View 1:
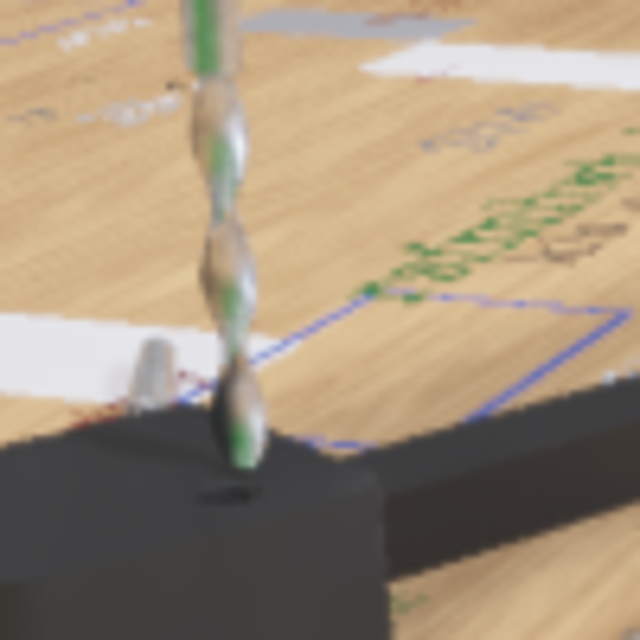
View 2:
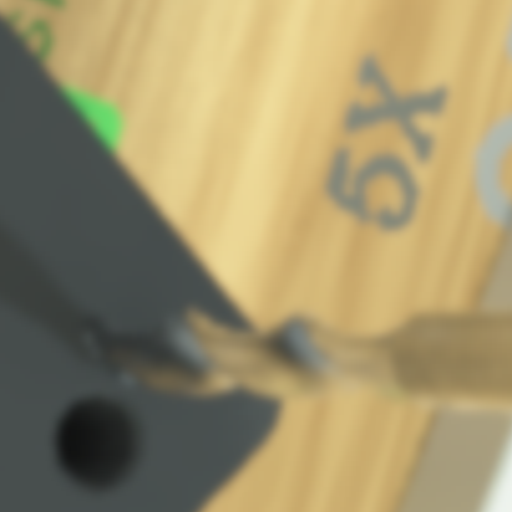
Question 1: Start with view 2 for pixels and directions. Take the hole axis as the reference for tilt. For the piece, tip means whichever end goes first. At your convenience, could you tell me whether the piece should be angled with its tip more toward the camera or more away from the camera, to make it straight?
Away

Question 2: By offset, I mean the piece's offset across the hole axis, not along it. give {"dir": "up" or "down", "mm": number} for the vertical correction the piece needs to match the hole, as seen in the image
{"dir": "down", "mm": 6.5}

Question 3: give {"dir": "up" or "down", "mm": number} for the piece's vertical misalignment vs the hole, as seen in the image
{"dir": "up", "mm": 6.5}
